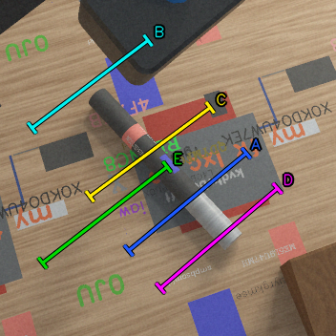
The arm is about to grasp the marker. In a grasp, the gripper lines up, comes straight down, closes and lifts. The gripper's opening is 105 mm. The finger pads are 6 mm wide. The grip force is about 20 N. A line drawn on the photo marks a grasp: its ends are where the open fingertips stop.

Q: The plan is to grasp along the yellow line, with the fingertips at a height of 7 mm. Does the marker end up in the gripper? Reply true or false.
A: true
